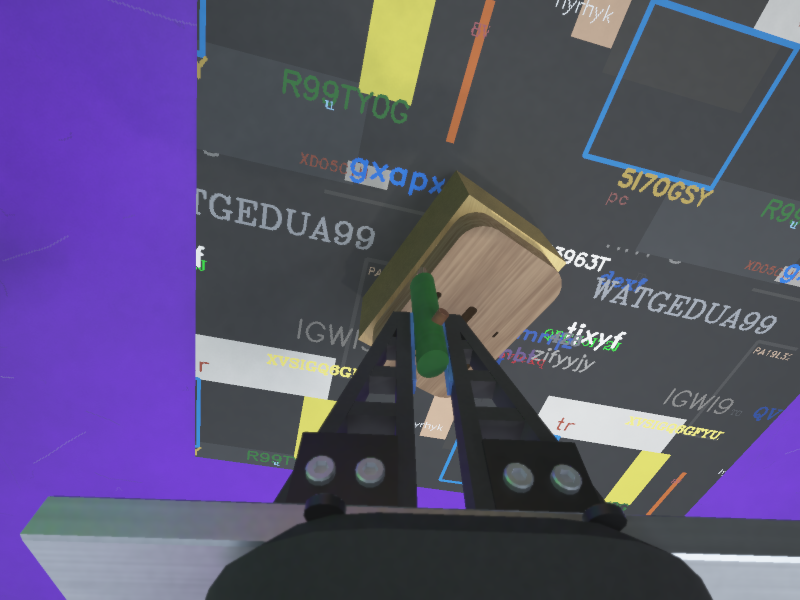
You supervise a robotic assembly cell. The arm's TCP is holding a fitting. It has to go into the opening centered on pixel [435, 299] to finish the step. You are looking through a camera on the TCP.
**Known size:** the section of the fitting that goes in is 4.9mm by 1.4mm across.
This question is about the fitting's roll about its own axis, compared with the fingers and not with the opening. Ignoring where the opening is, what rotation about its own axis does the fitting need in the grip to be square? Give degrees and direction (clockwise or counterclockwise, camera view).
26.0° counterclockwise
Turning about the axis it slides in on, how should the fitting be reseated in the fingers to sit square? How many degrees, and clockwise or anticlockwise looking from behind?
26.0 degrees anticlockwise
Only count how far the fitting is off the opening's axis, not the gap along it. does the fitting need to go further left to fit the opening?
no
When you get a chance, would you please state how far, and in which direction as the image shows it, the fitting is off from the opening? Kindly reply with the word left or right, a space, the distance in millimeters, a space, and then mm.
left 3 mm
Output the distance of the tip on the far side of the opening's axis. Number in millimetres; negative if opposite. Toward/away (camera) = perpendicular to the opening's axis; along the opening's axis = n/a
-12
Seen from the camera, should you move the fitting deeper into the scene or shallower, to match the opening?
Deeper
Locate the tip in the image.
(420, 269)
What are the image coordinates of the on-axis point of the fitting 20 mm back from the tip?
(424, 302)
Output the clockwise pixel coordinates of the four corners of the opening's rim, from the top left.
(437, 291), (442, 294), (432, 306), (427, 303)
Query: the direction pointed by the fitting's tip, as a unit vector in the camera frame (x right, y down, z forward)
[-0.02, -0.50, 0.86]
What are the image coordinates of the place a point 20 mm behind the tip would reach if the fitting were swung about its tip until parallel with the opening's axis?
(424, 302)
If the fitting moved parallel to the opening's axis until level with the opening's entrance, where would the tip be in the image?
(420, 269)
